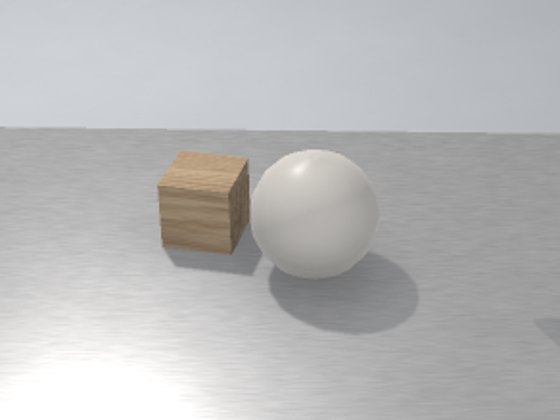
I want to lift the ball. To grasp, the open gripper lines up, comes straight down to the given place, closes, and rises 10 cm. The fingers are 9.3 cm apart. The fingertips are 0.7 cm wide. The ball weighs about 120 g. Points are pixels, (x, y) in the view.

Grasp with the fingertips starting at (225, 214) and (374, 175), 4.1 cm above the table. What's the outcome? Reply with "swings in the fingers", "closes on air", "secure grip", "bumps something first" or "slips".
secure grip
